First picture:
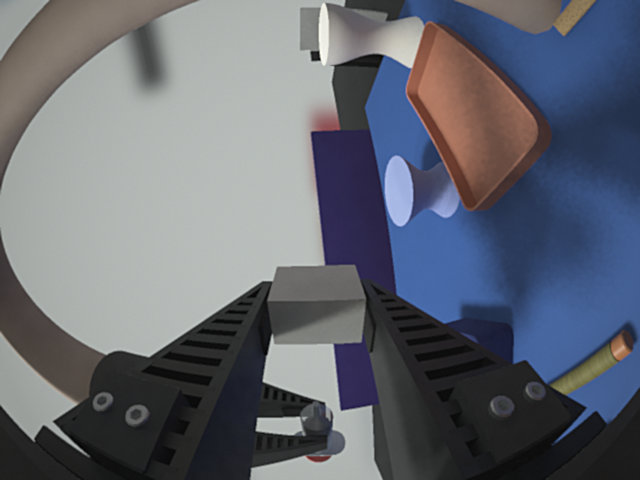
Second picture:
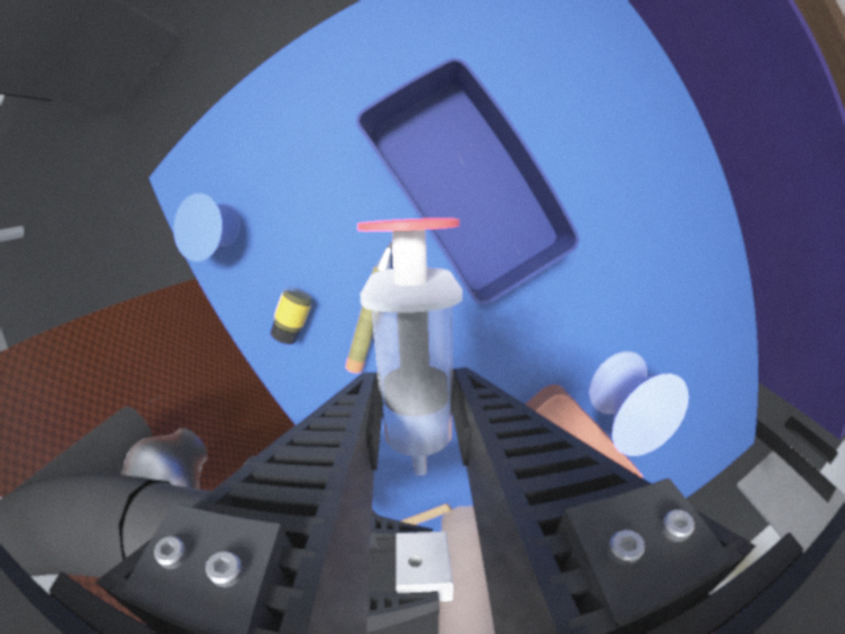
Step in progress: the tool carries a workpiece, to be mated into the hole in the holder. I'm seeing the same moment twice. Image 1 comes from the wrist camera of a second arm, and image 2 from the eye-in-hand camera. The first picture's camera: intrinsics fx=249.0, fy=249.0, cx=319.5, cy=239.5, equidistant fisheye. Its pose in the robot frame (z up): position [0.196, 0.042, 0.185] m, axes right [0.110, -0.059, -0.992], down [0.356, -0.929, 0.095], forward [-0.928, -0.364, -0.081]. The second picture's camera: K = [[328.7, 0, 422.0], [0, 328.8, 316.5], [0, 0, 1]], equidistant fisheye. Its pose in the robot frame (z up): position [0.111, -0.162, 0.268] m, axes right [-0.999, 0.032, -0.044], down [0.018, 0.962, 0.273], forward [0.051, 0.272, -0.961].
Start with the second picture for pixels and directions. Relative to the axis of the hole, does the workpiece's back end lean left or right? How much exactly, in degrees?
0 degrees

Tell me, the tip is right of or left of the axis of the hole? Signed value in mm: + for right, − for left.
4.7

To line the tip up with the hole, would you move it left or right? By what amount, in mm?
4.7 mm left
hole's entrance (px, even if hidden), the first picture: (312, 330)
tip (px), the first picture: (316, 403)
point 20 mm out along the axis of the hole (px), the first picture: (313, 363)
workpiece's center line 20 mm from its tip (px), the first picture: (316, 419)
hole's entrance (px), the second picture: (415, 561)
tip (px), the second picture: (420, 471)
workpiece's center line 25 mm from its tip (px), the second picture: (417, 411)
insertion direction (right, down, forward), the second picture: [0.03, 0.95, 0.32]
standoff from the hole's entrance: 62.5 mm
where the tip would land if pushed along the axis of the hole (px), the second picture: (425, 561)
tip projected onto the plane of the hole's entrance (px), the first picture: (312, 322)
